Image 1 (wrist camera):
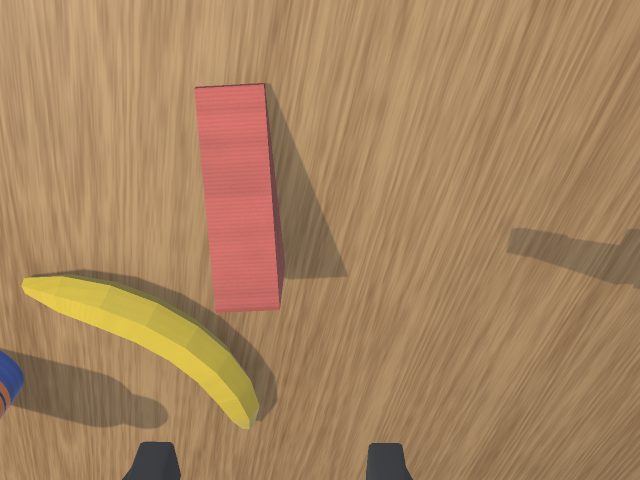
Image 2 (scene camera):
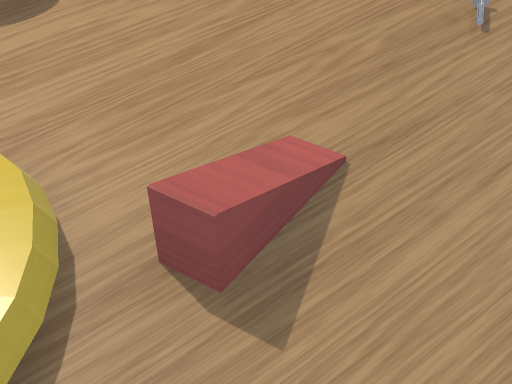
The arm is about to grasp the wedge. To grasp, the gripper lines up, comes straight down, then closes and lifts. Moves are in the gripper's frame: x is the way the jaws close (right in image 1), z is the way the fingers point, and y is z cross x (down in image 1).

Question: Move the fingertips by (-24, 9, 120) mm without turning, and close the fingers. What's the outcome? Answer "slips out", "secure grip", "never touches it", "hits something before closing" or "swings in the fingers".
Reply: secure grip

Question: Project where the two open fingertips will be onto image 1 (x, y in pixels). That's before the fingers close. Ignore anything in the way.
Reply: (198, 227) and (290, 227)

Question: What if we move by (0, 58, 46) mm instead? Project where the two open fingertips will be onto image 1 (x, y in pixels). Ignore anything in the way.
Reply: (233, 441) and (347, 441)

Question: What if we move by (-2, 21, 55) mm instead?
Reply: (222, 349) and (342, 350)

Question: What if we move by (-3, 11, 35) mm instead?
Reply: (204, 374) and (345, 374)

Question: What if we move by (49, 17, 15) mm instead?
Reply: (382, 445) and (538, 446)

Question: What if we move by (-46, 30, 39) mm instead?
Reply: (83, 406) and (211, 406)

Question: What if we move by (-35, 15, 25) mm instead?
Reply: (84, 411) and (232, 411)

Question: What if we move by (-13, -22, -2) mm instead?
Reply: (91, 398) and (309, 399)
